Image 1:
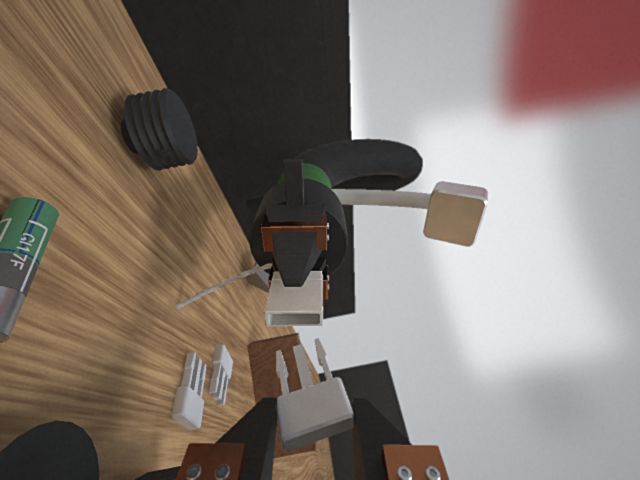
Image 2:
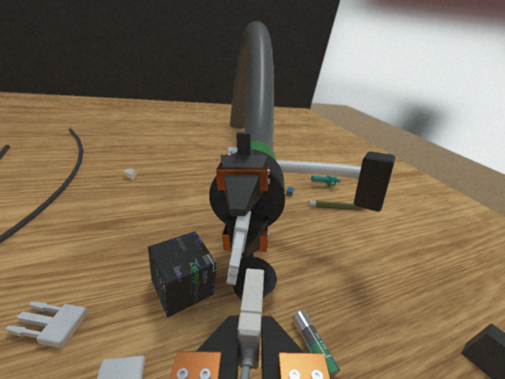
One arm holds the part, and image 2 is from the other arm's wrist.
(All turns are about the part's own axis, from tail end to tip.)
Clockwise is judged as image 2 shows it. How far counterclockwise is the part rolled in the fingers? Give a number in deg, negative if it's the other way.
-11
